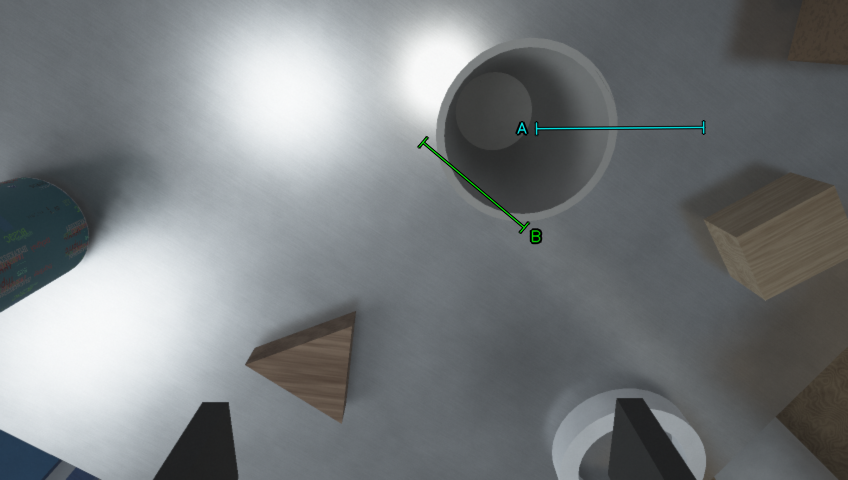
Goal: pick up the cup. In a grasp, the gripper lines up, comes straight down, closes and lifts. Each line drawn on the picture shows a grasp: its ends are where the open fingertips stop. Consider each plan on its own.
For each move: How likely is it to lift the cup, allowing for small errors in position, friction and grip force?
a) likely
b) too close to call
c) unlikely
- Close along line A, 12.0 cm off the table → c
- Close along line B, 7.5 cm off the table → c
